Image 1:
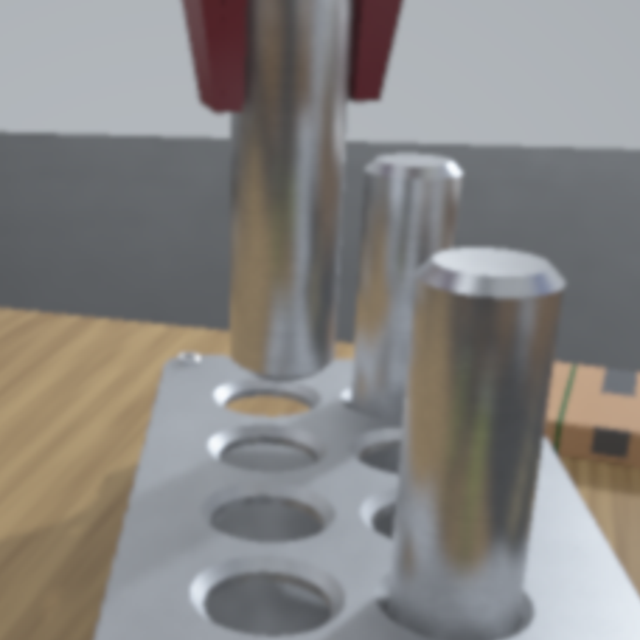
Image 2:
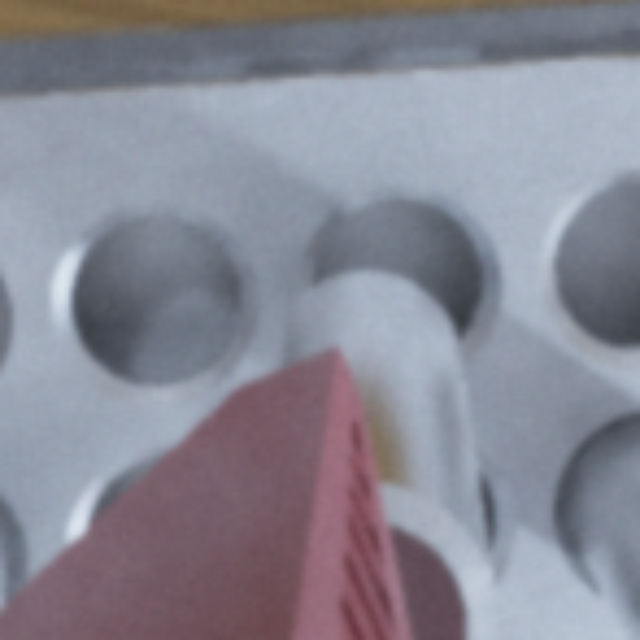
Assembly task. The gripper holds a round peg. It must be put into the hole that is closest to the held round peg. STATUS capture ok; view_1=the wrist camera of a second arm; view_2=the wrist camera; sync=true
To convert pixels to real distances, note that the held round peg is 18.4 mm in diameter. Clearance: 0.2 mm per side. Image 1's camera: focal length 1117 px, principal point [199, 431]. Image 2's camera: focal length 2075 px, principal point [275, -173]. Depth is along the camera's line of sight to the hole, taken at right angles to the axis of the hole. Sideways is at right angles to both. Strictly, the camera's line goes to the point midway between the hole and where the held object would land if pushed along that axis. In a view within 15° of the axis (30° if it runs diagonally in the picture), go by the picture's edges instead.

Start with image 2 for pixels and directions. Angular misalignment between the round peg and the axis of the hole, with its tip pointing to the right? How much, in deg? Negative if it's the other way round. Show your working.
Tip at [367, 358]
10 mm back along its center line: [367, 388]
If it were straight, that would be at [377, 388]
The difference has a component of 9.3 px to the left
At about 10.58 px/mm, that's 9.3 / 10.58 = 0.9 mm
Its back end leans asin(0.9 / 10) = 5° that way, so its tip points to the right
Final answer: 5
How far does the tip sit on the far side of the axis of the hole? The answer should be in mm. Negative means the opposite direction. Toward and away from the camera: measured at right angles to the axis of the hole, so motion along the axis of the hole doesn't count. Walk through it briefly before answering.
Image 2: tip at [367, 358], hole at [400, 287]
Image 1: tip at [281, 364], hole at [267, 447]
Let g be the gap along the axis, d the offset away from image 2's camera, and s the offset to the right in image 2
s ≈ -5.7 mm
In image 2 it looks 5.0 mm out along the axis: 0.27 g + 0.96 d + 0.04 s = 5.0
In image 1 it looks 14.7 mm out along the axis: 0.92 g + 0.12 d + 0.38 s = 14.7
Solving: g = 18.3 mm, d = 0.3 mm
Final answer: 0.3
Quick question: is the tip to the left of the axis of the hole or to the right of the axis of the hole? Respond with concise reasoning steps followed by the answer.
Tip at [367, 358], hole at [400, 287]
Gap along the axis ≈ 18.3 mm
Pushed straight in, it lands at [352, 309]
Its miss has a component of 52.5 px to the left
Scale that way ≈ 9.24 px/mm
Offset = 52.5 / 9.24 = 5.7 mm
Final answer: left
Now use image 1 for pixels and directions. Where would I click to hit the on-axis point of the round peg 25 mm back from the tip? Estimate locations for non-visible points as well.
[285, 226]
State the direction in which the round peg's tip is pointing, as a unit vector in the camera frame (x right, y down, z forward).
[0.01, 0.88, 0.47]
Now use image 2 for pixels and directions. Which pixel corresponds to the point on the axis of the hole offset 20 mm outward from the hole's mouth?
[422, 340]
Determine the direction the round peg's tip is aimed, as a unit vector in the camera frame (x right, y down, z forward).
[0.05, -0.03, 1.00]
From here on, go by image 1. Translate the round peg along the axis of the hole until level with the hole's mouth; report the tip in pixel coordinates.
[278, 459]
